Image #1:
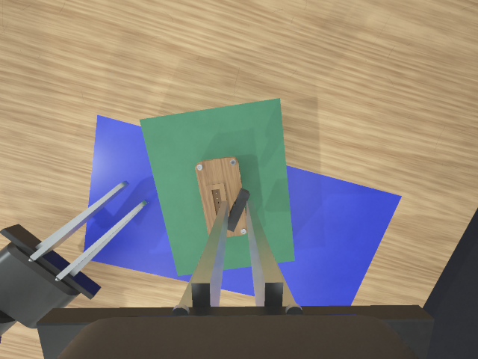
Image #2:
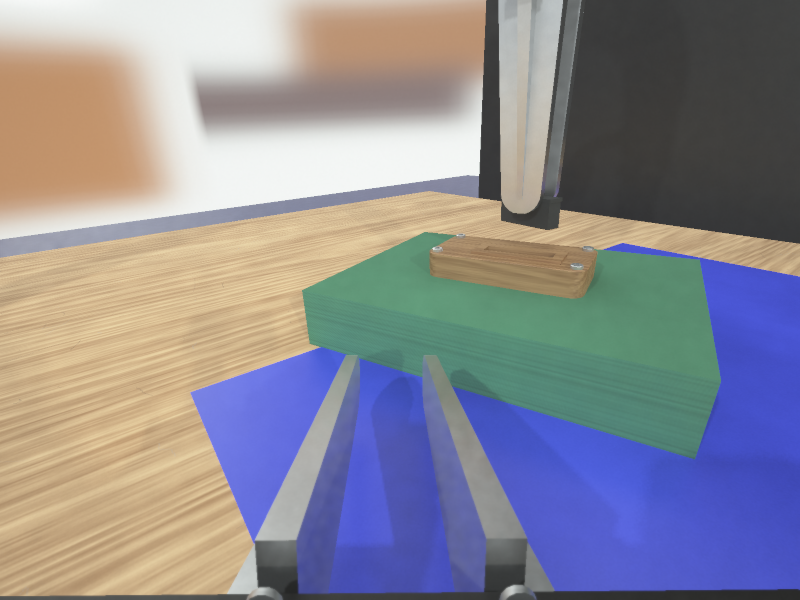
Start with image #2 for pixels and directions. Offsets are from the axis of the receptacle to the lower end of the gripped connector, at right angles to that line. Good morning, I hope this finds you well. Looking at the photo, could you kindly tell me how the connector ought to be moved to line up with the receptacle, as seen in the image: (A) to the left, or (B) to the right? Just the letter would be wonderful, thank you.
A
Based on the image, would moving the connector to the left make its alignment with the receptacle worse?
No
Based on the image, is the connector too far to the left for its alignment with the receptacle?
No
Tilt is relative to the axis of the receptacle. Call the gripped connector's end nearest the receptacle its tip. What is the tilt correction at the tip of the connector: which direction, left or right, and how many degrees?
Left, 1.6°
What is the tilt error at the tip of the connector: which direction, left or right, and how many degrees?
Right, 1.6°
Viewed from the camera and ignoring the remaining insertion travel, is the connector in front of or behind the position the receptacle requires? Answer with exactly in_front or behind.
behind
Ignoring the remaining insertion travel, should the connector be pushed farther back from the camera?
No.
